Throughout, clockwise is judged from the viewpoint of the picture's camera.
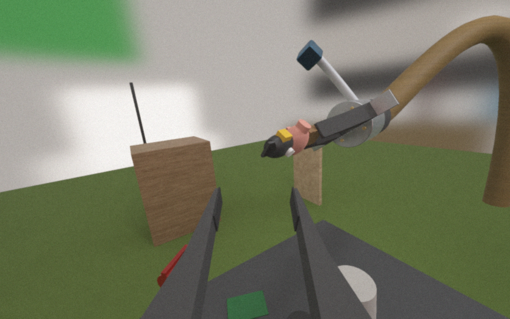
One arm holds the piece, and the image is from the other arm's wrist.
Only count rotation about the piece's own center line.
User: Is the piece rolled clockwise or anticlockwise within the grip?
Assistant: anticlockwise
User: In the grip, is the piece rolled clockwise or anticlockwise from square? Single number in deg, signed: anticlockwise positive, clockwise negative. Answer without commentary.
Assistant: +21
